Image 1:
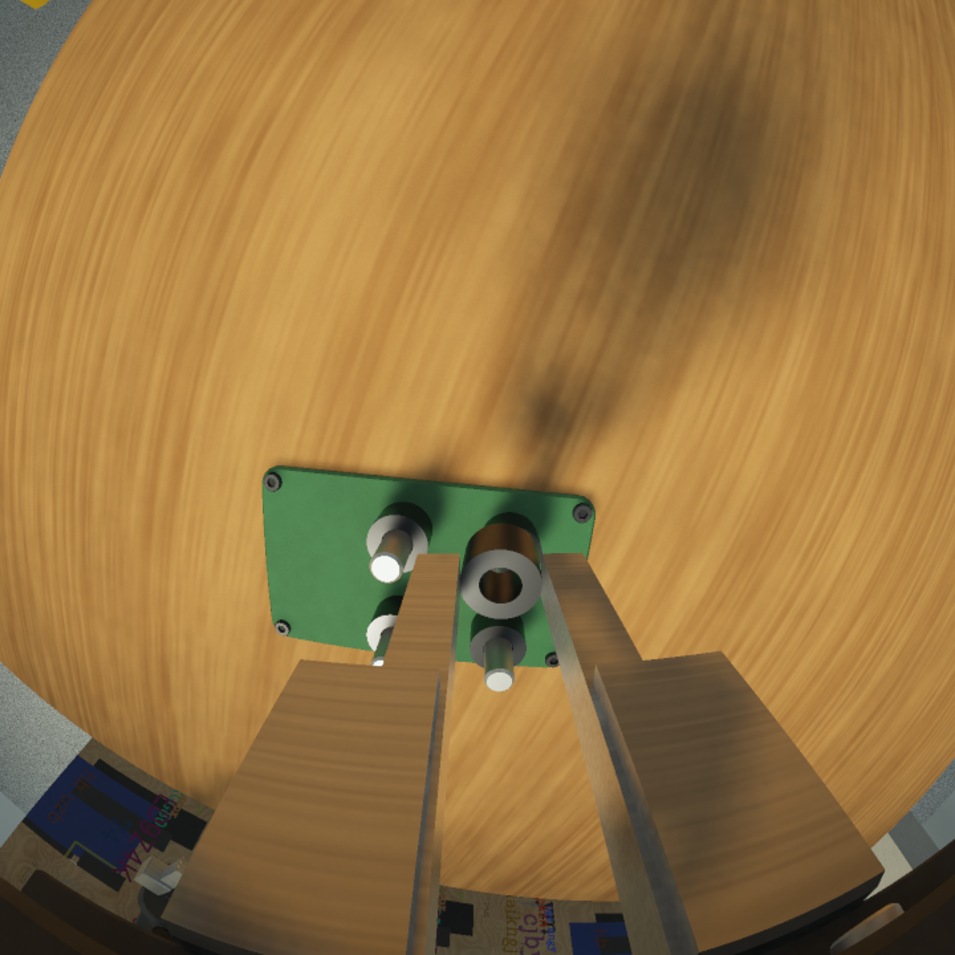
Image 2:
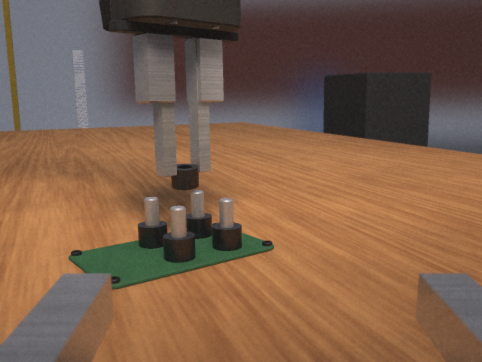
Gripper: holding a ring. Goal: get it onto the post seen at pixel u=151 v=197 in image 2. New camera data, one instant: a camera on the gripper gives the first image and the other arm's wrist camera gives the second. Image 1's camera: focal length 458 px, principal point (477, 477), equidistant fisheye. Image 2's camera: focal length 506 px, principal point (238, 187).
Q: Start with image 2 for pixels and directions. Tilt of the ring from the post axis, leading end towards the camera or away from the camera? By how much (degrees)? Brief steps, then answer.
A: If it were straight, the ring would be seen about 80° from end-on
It's seen about 73° from end-on
Its tail end leans 80 - 73 = 7° towards the camera, so its leading end points away from the camera
Final answer: away, 7 deg
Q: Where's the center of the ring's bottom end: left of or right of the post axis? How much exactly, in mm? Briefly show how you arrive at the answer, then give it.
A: Leading end at (185, 186), post at (151, 197)
Gap along the axis ≈ 2.8 mm
Pushed straight on, it lands at (185, 190)
Its miss has a component of 34.5 px right
Scale that way ≈ 1.46 px/mm
Offset = 34.5 / 1.46 = 23.6 mm
Final answer: right, 23.6 mm
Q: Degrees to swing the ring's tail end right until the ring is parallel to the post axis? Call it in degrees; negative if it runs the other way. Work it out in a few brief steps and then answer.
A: Leading end at (185, 186)
10 mm back along its center line: (184, 172)
If it were straight, that would be at (184, 172)
The difference has a component of 0.1 px right
At about 1.42 px/mm, that's 0.1 / 1.42 = 0.1 mm
Its tail end leans asin(0.1 / 10) = 1° that way, so its leading end points left
Final answer: -1
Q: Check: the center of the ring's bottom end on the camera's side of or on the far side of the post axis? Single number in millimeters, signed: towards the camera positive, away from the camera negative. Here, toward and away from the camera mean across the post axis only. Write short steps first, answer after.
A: Image 2: leading end at (185, 186), post at (151, 197)
Image 1: leading end at (502, 556), post at (385, 569)
Let g be the gap along the axis, d the offset away from image 2's camera, and s the offset to the right in image 2
s ≈ 23.5 mm
In image 2 it looks 7.0 mm out along the axis: 0.98 g + 0.2 d - 0.01 s = 7.0
In image 1 it looks -15.6 mm out along the axis: 0.47 g - 0.87 d + 0.11 s = -15.6
Solving: g = 2.8 mm, d = 22.4 mm
Final answer: -22.4
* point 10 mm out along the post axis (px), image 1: (377, 585)
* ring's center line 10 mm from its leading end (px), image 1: (501, 576)
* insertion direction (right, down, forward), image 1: [0.02, -0.24, 0.97]
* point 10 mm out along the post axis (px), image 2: (150, 183)
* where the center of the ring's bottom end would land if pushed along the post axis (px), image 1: (501, 552)
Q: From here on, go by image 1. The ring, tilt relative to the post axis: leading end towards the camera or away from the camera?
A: towards
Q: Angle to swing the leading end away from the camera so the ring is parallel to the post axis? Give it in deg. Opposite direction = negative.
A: 6
